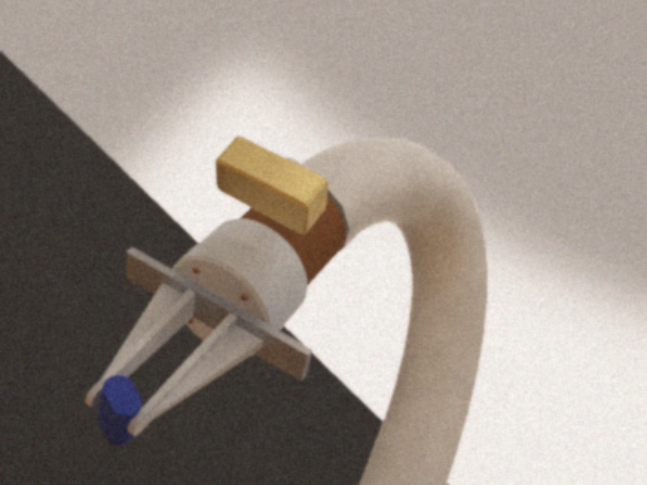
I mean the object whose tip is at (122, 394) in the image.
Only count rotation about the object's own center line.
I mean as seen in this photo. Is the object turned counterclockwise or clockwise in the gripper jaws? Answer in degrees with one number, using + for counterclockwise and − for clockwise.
-23.2
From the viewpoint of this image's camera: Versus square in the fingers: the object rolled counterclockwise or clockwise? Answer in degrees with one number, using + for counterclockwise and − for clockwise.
-23.2
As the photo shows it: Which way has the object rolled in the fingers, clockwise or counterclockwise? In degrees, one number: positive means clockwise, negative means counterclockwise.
23.2
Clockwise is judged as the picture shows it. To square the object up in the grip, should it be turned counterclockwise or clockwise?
counterclockwise
